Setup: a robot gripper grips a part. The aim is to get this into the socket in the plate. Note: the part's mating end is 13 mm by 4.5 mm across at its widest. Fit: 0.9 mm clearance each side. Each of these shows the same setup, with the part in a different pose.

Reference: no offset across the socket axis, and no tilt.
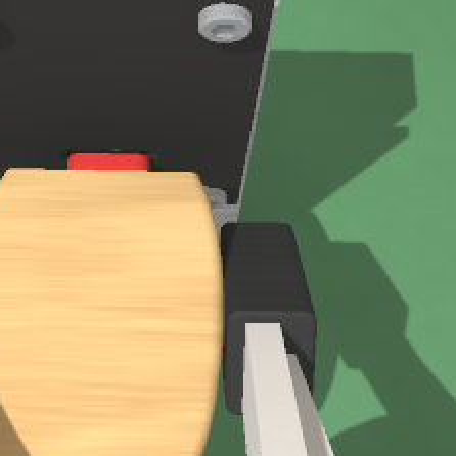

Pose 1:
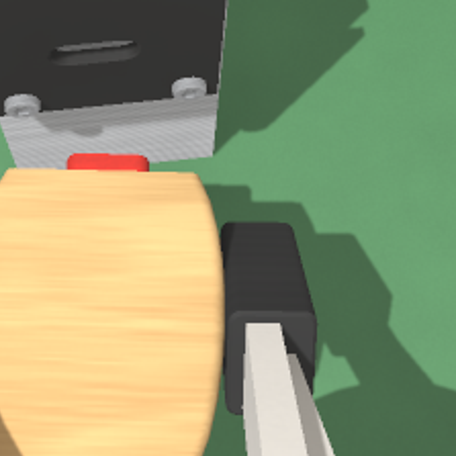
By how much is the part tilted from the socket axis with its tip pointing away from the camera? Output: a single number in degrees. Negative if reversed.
0
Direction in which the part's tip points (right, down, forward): [0.02, -0.90, 0.44]
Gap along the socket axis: 0.0192 m

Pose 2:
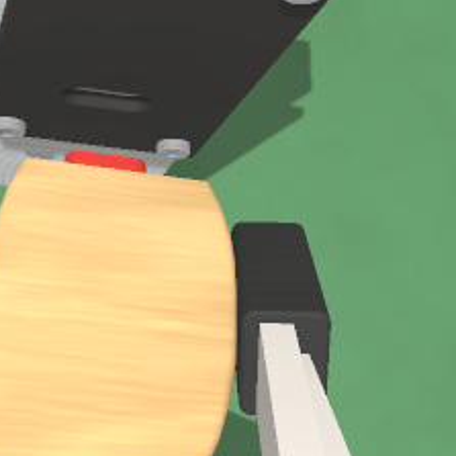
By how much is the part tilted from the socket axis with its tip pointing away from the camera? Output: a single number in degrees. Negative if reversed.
2
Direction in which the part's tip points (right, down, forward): [0.03, -0.88, 0.47]
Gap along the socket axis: 0.0115 m

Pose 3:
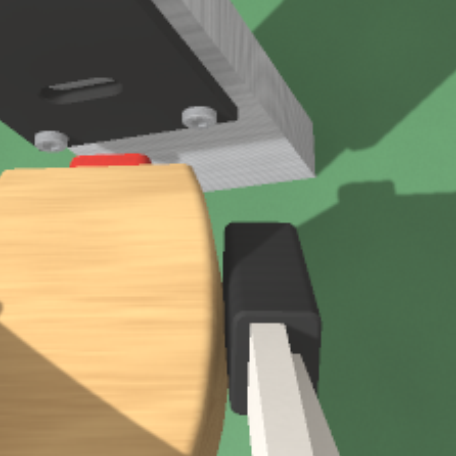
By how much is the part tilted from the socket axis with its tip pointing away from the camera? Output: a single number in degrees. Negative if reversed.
2
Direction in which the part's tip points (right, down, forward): [0.01, -0.87, 0.49]
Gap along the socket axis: 0.0159 m

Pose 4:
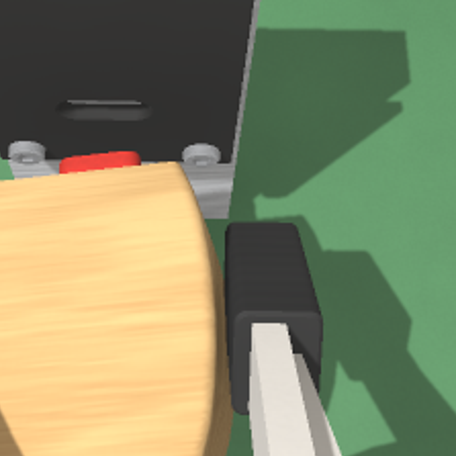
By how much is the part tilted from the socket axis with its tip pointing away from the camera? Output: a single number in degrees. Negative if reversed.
-1
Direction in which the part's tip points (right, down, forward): [-0.07, -0.90, 0.44]
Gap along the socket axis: 0.0077 m

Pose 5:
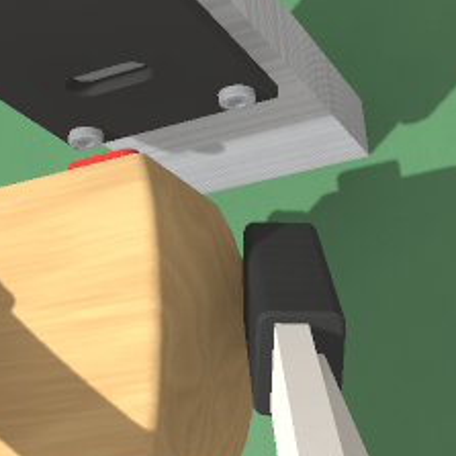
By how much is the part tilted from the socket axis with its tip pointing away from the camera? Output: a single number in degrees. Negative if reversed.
0
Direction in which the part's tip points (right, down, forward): [-0.04, -0.88, 0.47]
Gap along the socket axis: 0.0141 m

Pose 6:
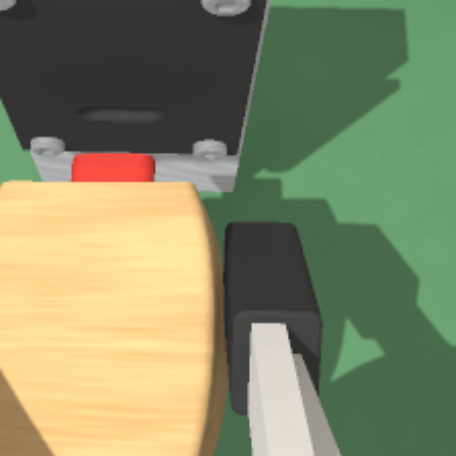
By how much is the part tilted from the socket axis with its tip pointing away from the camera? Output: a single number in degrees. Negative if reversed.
-4
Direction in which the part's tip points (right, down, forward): [0.03, -0.95, 0.32]
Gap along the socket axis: 0.0118 m

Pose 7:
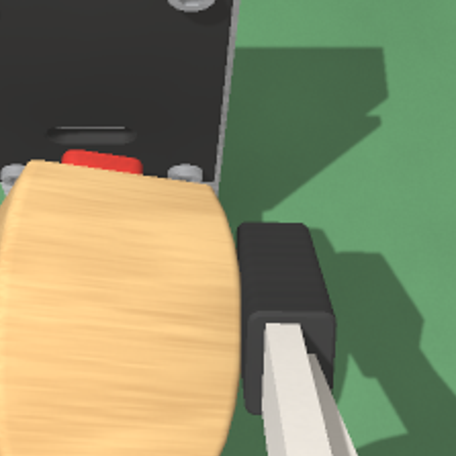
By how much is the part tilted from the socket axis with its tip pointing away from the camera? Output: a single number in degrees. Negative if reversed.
-2
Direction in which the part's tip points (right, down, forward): [0.02, -0.90, 0.44]
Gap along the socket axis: 0.0073 m
